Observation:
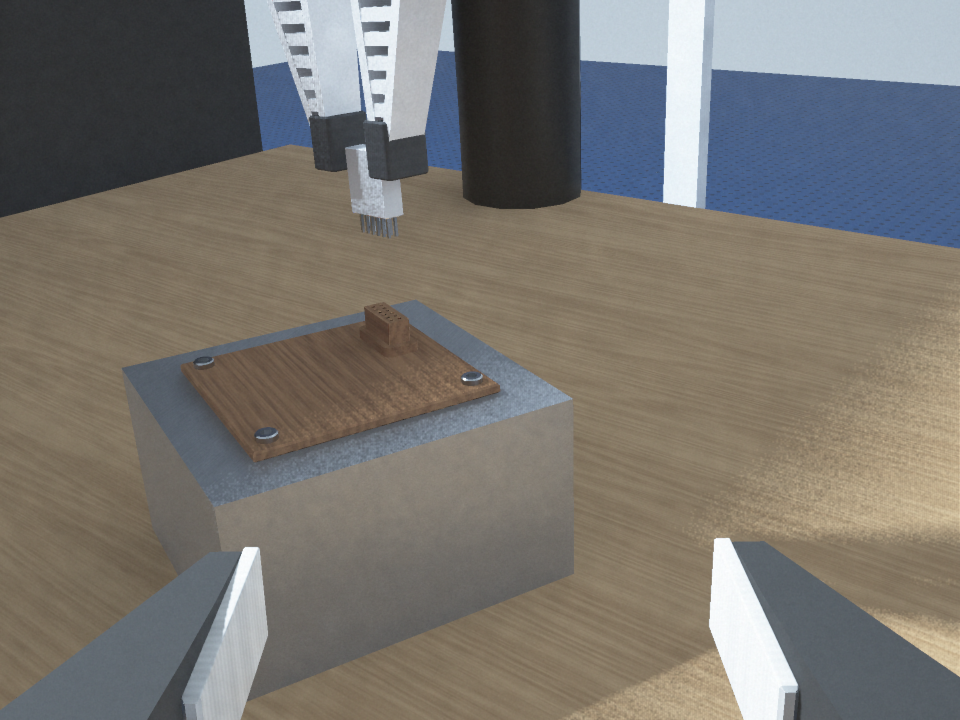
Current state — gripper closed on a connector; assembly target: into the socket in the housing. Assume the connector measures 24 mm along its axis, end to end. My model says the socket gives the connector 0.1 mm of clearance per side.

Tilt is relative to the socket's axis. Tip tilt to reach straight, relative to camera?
4° away from the camera.
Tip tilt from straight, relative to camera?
4° toward the camera.
